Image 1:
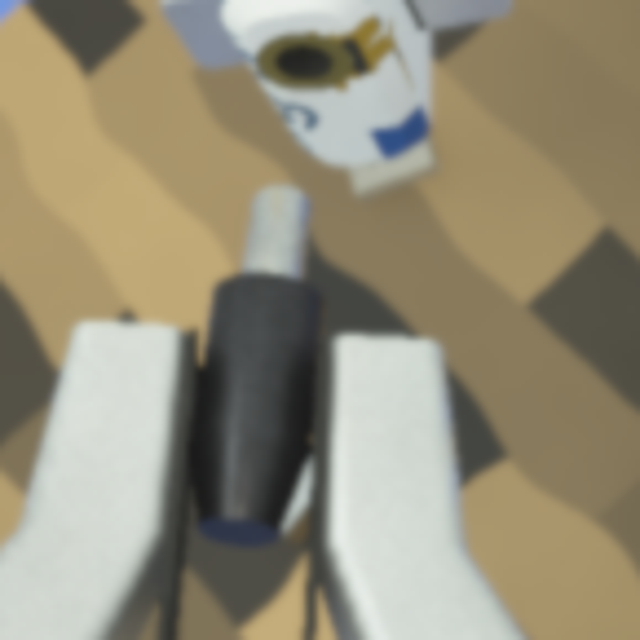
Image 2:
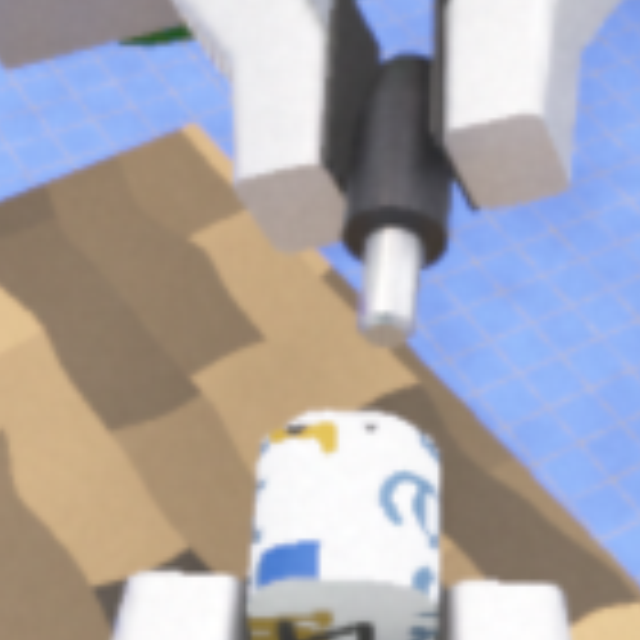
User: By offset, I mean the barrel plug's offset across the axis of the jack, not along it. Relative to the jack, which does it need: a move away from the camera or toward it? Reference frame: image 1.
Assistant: toward

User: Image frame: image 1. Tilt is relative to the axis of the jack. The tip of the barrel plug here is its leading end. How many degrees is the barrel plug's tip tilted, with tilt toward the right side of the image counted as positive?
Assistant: 3°

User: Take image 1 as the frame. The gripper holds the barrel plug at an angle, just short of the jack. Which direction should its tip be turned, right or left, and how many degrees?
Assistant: Left, 3 degrees

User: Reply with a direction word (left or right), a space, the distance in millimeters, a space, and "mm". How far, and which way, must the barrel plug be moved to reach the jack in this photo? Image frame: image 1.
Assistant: right 1.2 mm

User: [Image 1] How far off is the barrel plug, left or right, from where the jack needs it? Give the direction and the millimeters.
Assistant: 1.2 mm left
